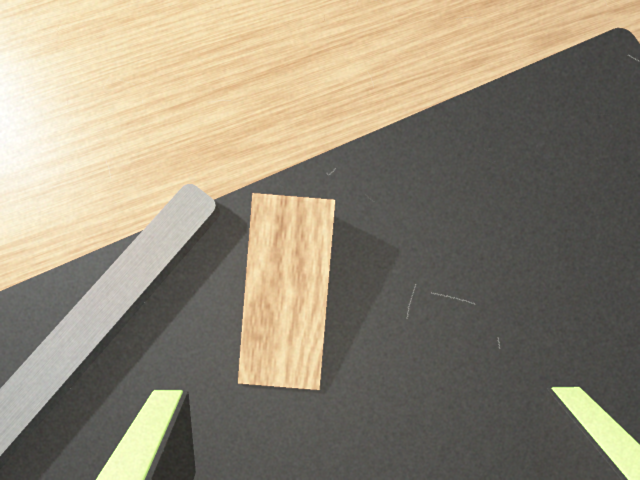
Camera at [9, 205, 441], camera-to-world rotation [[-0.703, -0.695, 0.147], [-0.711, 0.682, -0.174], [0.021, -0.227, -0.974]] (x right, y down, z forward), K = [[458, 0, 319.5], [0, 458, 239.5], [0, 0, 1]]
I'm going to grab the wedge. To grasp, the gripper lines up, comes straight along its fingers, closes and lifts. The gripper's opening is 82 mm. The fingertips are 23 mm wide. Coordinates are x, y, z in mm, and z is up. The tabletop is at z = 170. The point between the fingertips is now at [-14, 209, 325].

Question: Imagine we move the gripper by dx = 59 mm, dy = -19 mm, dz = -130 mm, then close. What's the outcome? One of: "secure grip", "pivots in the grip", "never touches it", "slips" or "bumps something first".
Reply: never touches it
